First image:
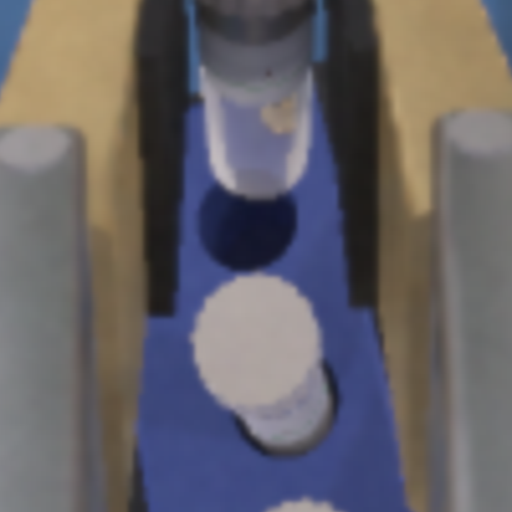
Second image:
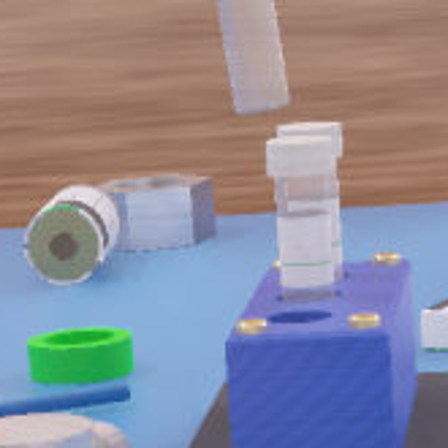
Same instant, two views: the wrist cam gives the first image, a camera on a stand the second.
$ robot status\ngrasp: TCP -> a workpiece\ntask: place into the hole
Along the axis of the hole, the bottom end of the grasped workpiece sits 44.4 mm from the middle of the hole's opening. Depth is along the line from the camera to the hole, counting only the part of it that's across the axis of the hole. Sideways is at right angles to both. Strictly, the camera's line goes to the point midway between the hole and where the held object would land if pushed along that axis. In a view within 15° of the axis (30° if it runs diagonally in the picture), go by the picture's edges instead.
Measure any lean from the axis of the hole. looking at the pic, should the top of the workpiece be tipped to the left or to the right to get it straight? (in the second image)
right
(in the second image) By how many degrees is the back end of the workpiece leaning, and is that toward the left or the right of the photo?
6°, toward the left.
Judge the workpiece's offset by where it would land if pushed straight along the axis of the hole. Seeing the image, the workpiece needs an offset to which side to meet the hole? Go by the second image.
The right
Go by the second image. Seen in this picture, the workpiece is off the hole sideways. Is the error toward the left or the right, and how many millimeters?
Toward the left, 5 mm
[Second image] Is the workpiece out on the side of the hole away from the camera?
Yes
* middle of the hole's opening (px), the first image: x=247, y=219
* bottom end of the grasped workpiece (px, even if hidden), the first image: x=258, y=151
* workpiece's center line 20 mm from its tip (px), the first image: x=257, y=89
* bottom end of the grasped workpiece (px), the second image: x=263, y=109
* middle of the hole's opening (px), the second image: x=298, y=316
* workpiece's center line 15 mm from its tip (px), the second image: x=251, y=38
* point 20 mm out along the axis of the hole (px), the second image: x=293, y=225
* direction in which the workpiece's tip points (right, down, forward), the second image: [0.18, 0.95, 0.25]
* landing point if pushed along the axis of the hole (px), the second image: x=276, y=312
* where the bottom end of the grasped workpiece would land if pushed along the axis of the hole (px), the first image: x=294, y=254
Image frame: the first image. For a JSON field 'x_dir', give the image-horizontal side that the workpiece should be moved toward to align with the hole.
left
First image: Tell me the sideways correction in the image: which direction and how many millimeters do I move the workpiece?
Left, 5 mm
